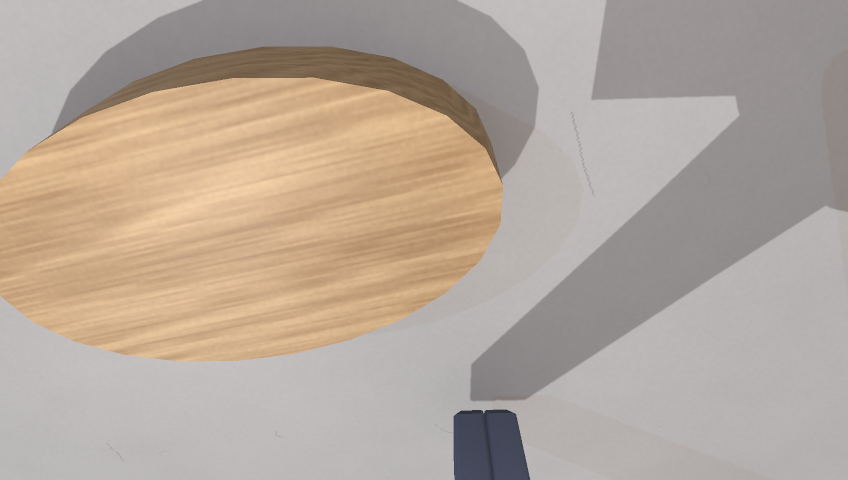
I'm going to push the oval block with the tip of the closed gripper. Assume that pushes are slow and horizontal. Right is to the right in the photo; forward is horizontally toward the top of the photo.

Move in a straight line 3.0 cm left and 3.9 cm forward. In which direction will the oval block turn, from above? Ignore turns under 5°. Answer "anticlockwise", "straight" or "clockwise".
straight
